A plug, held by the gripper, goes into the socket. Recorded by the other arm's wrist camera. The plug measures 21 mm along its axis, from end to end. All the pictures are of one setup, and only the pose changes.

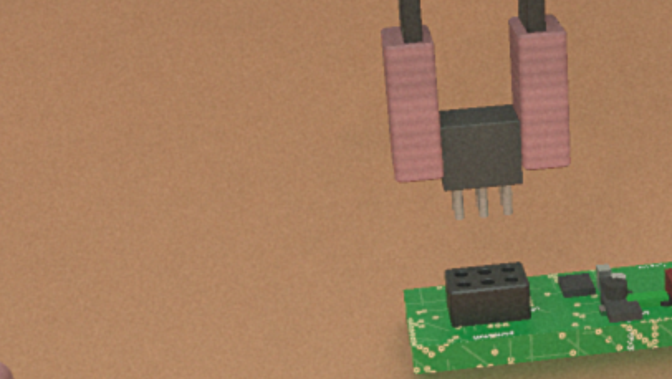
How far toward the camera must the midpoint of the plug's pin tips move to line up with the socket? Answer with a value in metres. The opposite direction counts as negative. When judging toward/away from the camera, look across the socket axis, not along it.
0.000
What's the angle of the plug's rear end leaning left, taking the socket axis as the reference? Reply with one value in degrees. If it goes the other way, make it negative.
0.0
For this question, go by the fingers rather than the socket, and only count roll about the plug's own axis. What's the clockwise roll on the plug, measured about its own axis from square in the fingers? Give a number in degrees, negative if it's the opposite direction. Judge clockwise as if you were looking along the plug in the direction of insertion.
0.0
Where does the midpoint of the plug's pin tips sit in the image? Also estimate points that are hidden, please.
(482,211)
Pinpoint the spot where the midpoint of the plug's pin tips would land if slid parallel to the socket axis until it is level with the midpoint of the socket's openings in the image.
(486,276)
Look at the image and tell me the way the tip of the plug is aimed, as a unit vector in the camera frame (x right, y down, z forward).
[0.05, 0.92, 0.38]

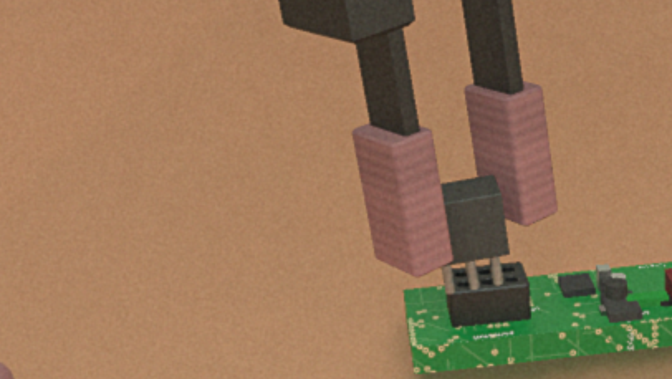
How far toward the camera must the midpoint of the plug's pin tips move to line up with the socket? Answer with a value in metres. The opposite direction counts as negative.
-0.005
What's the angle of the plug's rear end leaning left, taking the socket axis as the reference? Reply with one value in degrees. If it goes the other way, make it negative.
4.8
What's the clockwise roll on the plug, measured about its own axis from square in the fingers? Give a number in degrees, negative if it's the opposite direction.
31.8
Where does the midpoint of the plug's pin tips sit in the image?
(473,282)
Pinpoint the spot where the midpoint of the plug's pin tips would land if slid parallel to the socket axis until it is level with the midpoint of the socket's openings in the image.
(473,286)
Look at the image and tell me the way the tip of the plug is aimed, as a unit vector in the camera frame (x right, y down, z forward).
[0.14, 0.91, 0.39]

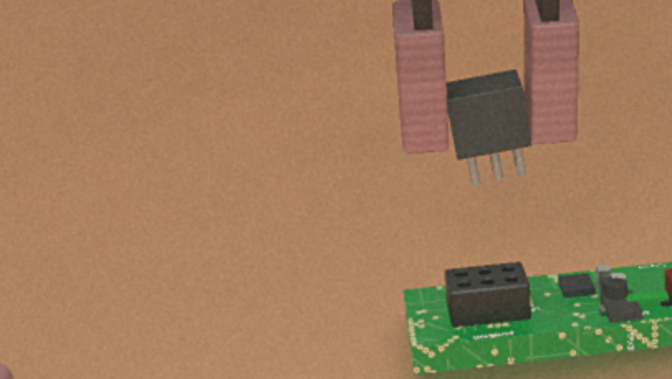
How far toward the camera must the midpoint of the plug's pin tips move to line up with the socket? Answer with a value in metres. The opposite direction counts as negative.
0.013
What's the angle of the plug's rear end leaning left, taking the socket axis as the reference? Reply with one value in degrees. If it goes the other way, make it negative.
6.5
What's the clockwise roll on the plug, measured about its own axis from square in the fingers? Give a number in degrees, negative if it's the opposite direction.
-0.1
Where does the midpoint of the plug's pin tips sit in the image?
(497,174)
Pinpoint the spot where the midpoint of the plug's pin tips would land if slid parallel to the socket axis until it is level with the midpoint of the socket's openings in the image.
(501,250)
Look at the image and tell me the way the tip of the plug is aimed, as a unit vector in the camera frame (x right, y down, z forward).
[0.16, 0.89, 0.42]

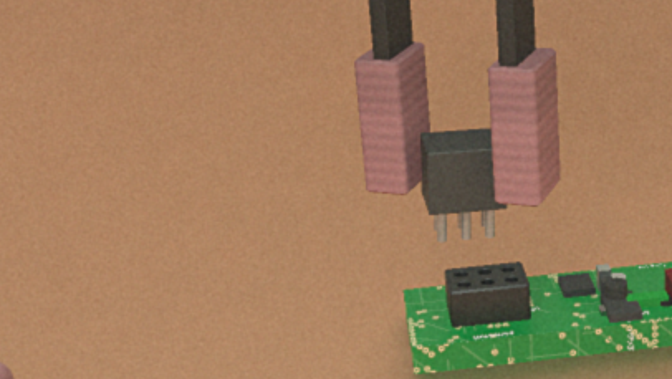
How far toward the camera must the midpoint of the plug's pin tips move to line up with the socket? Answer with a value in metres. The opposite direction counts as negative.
0.000
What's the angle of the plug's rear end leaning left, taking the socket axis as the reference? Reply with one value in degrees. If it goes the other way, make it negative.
-2.9
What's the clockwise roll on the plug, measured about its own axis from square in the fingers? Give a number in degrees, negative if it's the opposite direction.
-30.3
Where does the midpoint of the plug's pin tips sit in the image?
(464,232)
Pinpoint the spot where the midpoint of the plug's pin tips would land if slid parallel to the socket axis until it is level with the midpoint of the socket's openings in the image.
(467,278)
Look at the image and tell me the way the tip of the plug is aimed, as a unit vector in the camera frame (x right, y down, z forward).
[0.00, 0.90, 0.43]

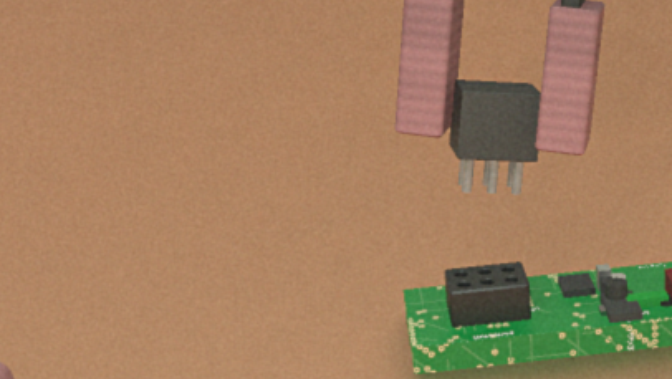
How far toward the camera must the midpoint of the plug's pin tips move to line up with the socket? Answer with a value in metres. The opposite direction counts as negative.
-0.006
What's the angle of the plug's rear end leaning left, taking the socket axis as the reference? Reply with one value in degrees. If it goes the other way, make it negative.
-8.3
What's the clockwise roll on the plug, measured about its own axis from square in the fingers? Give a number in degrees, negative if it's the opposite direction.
-19.0
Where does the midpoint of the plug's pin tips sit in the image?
(489,188)
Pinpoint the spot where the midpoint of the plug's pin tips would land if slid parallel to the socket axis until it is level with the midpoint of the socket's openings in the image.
(494,287)
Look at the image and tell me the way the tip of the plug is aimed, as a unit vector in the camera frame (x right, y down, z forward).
[-0.09, 0.96, 0.28]

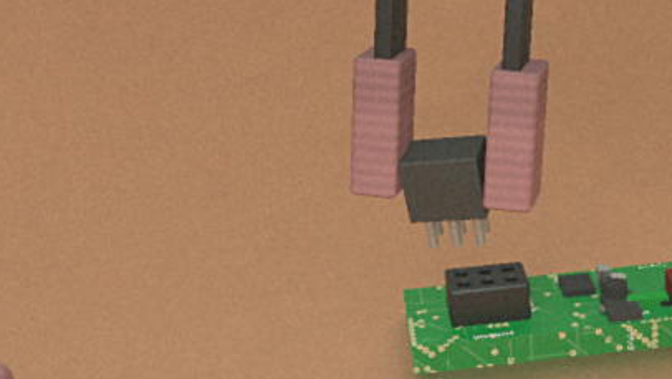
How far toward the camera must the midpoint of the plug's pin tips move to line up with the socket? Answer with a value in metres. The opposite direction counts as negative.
-0.001
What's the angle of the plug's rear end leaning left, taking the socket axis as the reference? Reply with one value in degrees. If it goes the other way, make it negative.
6.7
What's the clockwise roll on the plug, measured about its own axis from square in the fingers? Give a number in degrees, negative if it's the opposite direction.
-1.2
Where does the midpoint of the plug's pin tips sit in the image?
(460,238)
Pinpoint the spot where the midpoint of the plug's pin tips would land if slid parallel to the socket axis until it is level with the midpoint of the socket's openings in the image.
(462,279)
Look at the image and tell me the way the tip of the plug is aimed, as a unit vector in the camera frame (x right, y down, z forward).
[0.16, 0.87, 0.46]

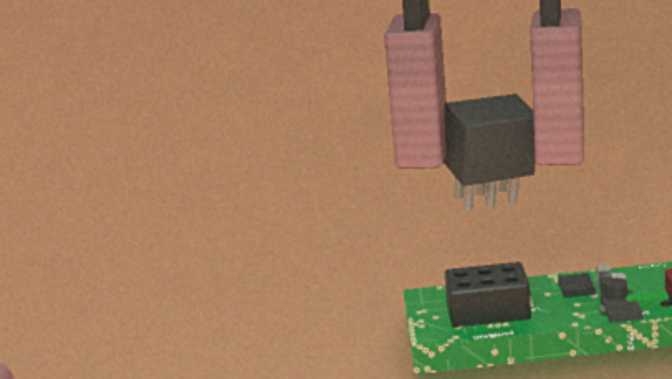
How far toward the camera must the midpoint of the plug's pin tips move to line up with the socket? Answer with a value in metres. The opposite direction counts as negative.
0.002
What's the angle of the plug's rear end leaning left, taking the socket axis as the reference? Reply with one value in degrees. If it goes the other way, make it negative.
-6.9
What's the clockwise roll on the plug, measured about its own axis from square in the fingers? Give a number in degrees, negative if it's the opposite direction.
-27.9
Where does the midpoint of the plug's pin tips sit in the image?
(485,199)
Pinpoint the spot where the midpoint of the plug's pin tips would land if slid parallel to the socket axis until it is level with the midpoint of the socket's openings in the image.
(489,272)
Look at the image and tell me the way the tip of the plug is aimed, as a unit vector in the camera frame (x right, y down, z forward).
[-0.07, 0.86, 0.50]

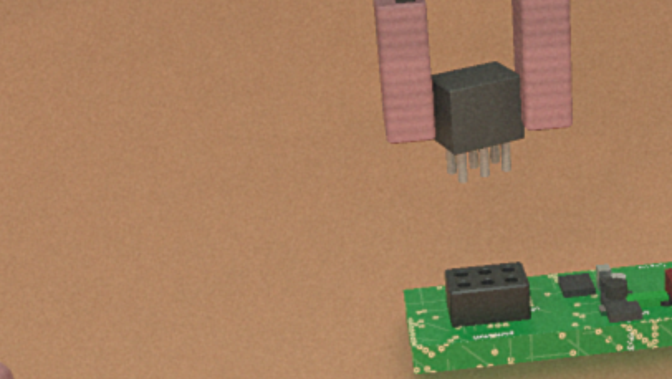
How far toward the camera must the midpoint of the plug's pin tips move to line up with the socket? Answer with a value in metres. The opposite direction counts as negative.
0.002
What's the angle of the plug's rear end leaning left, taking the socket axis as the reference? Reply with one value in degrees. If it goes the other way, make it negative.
-0.3
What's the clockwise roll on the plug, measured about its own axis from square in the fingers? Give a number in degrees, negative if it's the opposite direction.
-20.0
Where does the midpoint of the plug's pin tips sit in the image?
(479,171)
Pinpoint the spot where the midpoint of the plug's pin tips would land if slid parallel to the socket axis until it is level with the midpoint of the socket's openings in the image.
(485,272)
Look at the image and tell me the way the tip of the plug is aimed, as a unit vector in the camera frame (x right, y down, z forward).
[0.05, 0.91, 0.42]
